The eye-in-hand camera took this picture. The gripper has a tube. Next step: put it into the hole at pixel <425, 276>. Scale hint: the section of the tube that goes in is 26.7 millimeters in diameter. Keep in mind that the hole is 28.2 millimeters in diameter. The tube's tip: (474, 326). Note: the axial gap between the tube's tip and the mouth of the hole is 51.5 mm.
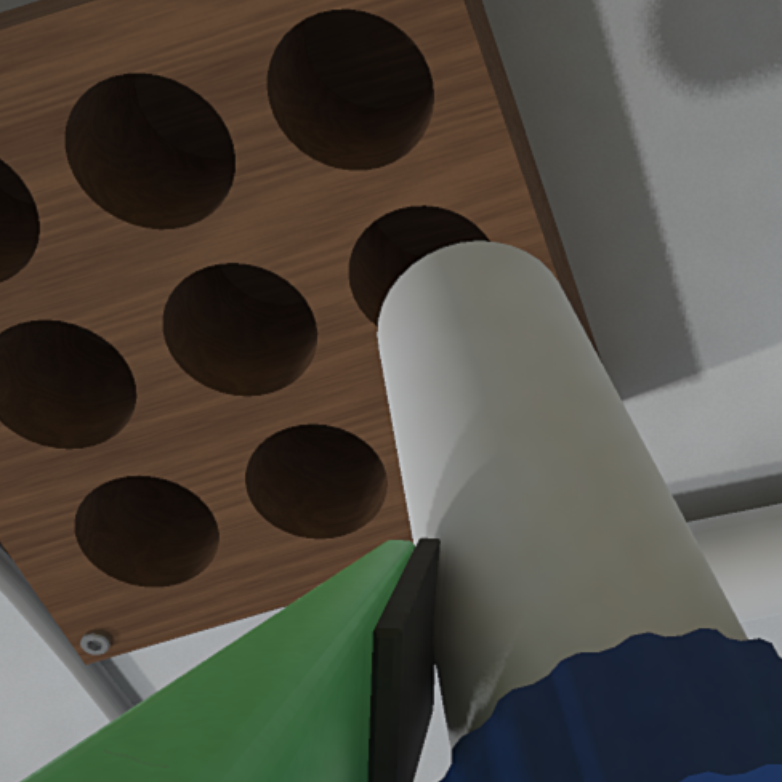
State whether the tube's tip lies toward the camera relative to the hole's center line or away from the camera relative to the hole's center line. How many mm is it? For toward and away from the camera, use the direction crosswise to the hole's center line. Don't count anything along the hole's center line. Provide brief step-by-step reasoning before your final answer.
Tip at (474, 326), hole at (425, 276)
Gap along the axis ≈ 51.5 mm
Pushed straight in, it lands at (479, 199)
Its miss has a component of 82.3 px toward the camera
Scale that way ≈ 5.02 px/mm
Offset = 82.3 / 5.02 = 16.4 mm
=> 16.4 mm toward

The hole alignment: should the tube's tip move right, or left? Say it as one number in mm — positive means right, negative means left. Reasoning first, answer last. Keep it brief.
Tip at (474, 326), hole at (425, 276)
Gap along the axis ≈ 51.5 mm
Pushed straight in, it lands at (479, 199)
Its miss has a component of 46.3 px right
Scale that way ≈ 5.48 px/mm
Offset = 46.3 / 5.48 = 8.4 mm
=> -8.4

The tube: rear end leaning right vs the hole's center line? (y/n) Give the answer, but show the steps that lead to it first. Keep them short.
Tip at (474, 326)
50 mm back along its center line: (552, 551)
If it were straight, that would be at (464, 552)
The difference has a component of 87.6 px right
At about 9.99 px/mm, that's 87.6 / 9.99 = 8.8 mm
Its rear end leans asin(8.8 / 50) = 10° that way, so its tip points left
=> yes
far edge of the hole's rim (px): (419, 342)
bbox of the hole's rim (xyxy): [348, 205, 500, 342]
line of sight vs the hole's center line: 24°
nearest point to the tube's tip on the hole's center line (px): (404, 421)
